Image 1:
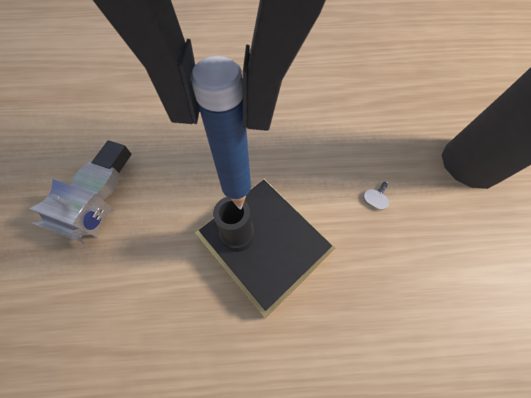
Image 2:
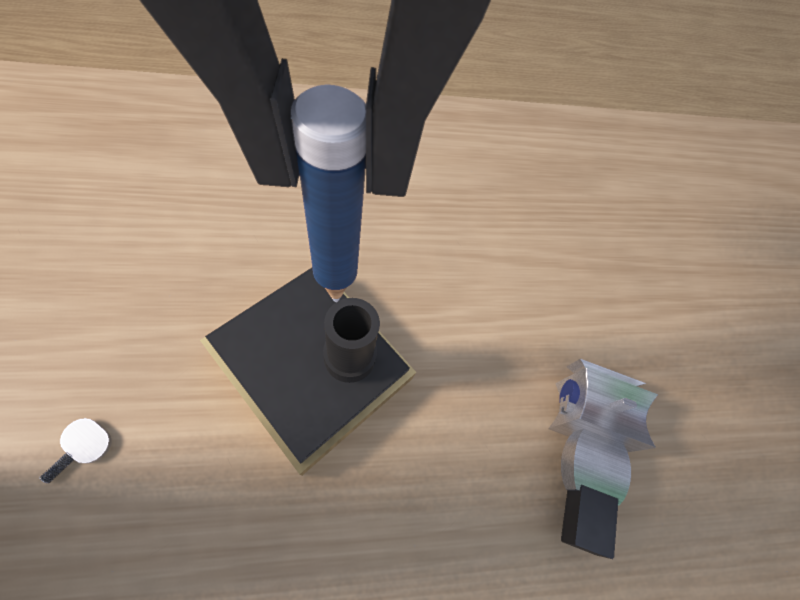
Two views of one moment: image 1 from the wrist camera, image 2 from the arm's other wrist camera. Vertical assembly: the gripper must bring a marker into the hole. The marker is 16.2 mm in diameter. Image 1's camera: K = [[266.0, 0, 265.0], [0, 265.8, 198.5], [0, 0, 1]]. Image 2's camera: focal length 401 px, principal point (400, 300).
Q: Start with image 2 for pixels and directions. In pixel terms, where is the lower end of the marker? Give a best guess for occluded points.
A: (336, 300)
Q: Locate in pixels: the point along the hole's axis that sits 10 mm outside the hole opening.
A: (352, 313)
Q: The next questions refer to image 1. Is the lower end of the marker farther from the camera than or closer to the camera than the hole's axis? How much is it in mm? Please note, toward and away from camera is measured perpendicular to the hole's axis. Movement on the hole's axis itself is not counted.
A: 5.2 mm closer
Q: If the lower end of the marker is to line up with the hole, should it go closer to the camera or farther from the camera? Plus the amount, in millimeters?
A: 5.2 mm farther
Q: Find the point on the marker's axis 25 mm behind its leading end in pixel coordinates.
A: (236, 188)
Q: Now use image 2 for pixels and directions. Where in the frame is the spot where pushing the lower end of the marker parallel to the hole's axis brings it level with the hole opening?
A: (336, 314)
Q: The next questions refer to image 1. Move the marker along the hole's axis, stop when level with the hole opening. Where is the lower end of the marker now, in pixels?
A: (241, 216)
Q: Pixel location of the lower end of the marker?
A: (240, 208)
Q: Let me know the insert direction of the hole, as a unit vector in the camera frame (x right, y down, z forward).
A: [-0.01, 0.43, 0.90]
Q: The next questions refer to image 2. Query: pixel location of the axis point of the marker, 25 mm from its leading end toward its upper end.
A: (335, 273)
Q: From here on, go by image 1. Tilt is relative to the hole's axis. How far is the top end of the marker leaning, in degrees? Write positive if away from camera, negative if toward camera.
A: +2°
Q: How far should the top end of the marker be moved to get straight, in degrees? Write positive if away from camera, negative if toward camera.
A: -2°
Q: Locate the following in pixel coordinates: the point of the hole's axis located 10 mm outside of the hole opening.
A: (229, 206)
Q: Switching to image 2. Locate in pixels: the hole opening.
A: (352, 322)
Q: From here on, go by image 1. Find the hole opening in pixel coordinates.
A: (231, 212)
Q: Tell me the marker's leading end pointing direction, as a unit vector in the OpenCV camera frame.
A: [-0.01, 0.46, 0.89]
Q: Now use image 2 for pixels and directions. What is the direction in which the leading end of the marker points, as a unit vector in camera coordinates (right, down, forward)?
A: [-0.13, 0.40, 0.91]
